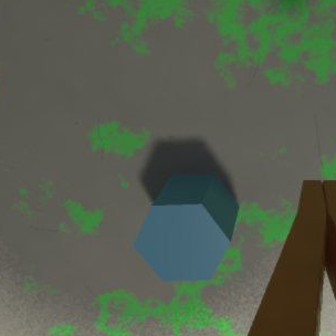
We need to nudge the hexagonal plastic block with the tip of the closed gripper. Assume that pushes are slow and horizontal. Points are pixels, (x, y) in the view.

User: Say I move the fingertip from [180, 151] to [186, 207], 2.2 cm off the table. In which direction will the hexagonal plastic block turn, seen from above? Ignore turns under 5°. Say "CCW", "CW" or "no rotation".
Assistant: no rotation
